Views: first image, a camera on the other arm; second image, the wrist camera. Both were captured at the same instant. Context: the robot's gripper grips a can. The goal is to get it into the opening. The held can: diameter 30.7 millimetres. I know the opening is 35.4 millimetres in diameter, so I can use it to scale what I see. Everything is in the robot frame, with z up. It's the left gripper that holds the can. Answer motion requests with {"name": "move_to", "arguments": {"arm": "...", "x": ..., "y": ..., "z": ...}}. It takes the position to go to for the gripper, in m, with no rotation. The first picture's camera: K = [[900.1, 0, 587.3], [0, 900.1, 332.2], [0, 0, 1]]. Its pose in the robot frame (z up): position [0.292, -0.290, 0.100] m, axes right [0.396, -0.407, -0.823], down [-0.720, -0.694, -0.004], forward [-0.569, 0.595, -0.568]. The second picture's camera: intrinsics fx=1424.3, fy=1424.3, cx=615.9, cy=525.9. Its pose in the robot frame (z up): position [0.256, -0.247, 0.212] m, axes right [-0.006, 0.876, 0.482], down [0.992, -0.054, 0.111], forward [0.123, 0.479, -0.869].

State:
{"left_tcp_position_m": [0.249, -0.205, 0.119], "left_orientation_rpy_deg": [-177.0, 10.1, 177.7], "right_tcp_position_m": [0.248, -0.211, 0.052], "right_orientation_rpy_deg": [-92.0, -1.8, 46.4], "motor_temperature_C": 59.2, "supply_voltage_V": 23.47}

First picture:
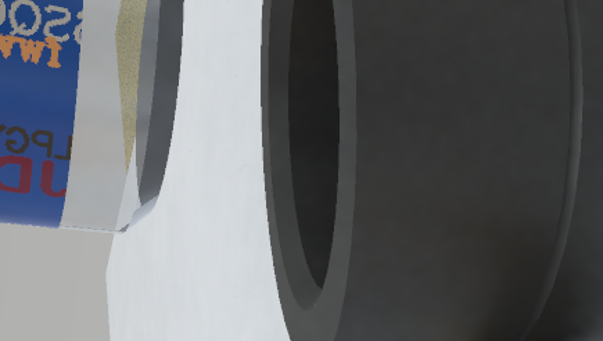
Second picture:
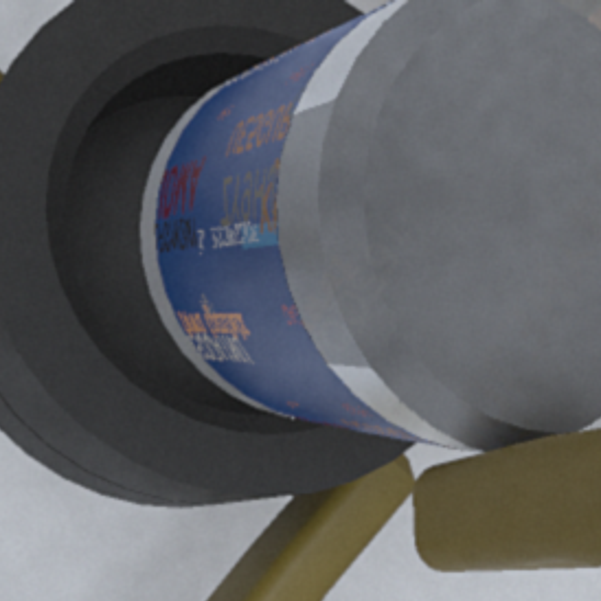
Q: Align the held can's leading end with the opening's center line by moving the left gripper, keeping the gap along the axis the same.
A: {"name": "move_to", "arguments": {"arm": "left", "x": 0.245, "y": -0.205, "z": 0.119}}
